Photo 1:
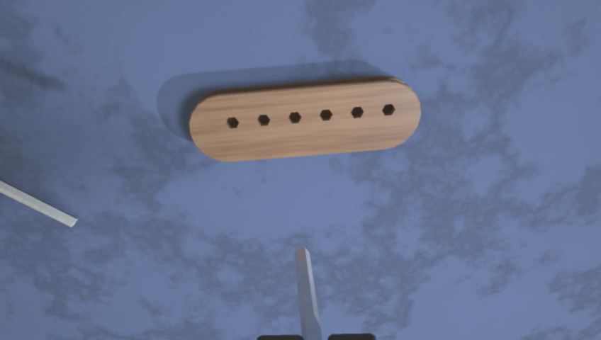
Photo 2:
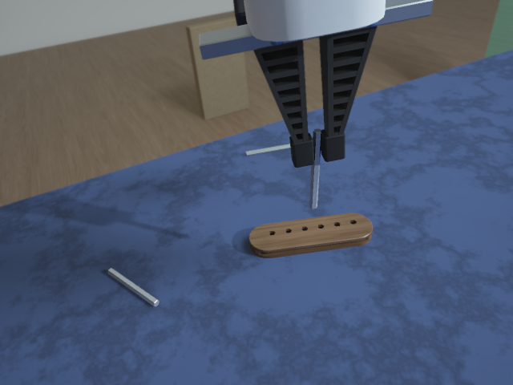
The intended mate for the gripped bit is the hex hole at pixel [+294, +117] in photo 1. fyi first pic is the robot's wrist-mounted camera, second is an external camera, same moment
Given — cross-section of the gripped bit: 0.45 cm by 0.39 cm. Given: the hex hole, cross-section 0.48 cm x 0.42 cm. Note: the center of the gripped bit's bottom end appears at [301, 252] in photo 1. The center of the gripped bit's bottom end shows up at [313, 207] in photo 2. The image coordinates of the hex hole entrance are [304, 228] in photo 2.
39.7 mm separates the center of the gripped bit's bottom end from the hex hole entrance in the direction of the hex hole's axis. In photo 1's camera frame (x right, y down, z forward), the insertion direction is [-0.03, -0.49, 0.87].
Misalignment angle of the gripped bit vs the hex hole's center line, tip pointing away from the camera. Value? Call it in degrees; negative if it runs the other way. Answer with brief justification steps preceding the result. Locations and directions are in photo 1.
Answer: If it were straight, the gripped bit would be seen about 42° from end-on
It's seen about 40° from end-on
Its rear end leans 42 - 40 = 2° nearer to the camera, so its tip points further from the camera
Answer: 2
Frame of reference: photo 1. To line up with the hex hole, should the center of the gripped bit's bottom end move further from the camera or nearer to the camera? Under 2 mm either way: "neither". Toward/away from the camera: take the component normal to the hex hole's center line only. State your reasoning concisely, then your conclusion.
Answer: Photo 1: tip at [301, 252], hex hole at [294, 117]
Photo 2: tip at [313, 207], hex hole at [304, 228]
Let g be the gap along the axis, d the offset away from photo 1's camera, and s the offset to the right in photo 1
s ≈ -0.2 mm
In photo 1 it looks 39.5 mm out along the axis: 0.36 g + 0.93 d = 39.5
In photo 2 it looks 12.0 mm out along the axis: 0.75 g - 0.65 d + 0.12 s = 12.0
Solving: g = 39.6 mm, d = 27.2 mm
Answer: nearer
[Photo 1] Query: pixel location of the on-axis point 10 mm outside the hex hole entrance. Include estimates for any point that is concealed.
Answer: [295, 128]
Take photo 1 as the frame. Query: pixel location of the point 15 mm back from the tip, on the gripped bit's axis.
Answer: [306, 290]
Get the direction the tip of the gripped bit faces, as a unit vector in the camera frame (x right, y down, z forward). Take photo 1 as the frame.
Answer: [-0.08, -0.46, 0.89]
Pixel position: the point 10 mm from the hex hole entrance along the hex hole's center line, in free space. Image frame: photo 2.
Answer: [304, 217]
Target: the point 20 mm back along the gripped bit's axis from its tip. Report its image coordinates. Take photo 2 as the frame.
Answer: [315, 176]
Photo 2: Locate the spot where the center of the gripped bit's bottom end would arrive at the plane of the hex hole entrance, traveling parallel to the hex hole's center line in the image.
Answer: [312, 257]
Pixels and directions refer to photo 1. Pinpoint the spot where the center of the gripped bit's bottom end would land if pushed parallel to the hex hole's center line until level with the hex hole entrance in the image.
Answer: [297, 182]
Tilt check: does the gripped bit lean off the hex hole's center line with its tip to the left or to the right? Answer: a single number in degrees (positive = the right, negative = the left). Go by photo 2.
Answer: -2
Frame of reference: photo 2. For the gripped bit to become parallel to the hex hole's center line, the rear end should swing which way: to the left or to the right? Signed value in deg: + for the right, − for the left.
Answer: -2
